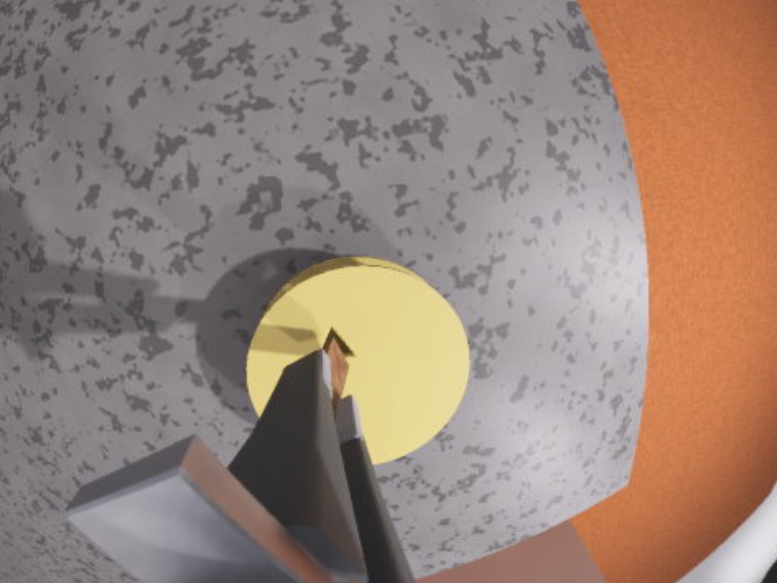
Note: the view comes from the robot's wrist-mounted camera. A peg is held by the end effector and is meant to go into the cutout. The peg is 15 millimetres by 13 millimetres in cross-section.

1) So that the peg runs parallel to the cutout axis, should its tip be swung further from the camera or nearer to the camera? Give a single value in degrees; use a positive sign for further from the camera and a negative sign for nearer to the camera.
-4.2
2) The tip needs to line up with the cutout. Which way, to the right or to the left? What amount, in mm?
0.5 mm right
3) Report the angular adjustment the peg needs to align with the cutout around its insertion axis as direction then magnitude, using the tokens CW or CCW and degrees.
CCW 8.8
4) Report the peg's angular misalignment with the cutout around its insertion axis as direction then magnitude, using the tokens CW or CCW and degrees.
CW 8.8
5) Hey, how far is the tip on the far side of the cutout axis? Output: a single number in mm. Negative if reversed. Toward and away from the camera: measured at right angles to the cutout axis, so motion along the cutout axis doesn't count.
+0.3
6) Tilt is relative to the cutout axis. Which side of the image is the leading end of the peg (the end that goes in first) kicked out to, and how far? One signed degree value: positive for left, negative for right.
-9.4°
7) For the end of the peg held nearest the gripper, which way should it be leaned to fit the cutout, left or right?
right
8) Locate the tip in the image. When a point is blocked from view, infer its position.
[333, 355]
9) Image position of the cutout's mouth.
[334, 348]
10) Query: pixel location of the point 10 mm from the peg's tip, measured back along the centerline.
[330, 363]
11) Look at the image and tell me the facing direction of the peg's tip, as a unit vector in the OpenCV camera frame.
[0.17, -0.30, 0.94]
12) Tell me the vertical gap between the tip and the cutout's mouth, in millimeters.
7.1
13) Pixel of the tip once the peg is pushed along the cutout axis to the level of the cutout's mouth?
[333, 349]
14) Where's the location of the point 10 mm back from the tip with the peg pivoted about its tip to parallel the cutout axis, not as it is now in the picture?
[334, 365]
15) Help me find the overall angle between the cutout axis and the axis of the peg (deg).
10.3
